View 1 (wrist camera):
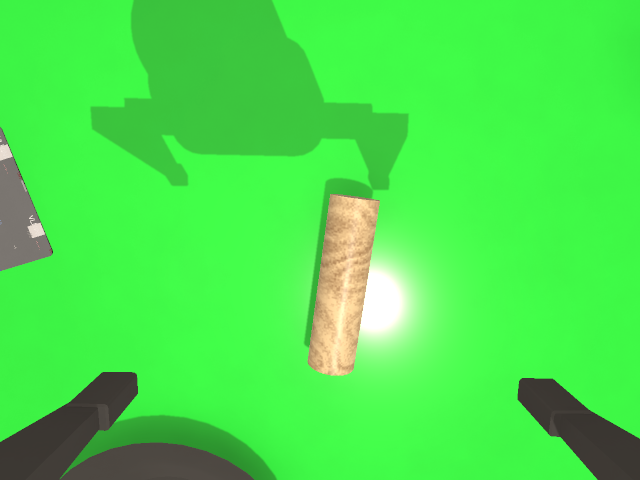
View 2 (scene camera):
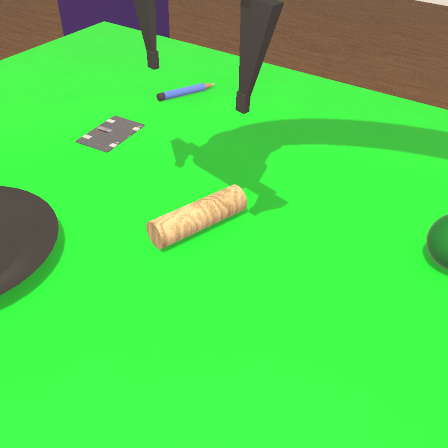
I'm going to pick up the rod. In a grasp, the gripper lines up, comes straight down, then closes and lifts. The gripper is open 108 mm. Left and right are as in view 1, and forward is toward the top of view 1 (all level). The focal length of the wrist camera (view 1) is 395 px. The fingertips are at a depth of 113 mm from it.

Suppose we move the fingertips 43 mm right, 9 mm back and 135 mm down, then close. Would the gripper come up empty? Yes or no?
No

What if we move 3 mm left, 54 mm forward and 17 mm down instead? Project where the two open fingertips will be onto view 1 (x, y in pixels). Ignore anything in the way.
[139, 190] and [493, 197]

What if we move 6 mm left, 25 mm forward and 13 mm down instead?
[129, 286] and [482, 292]

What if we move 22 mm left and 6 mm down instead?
[72, 373] and [434, 378]
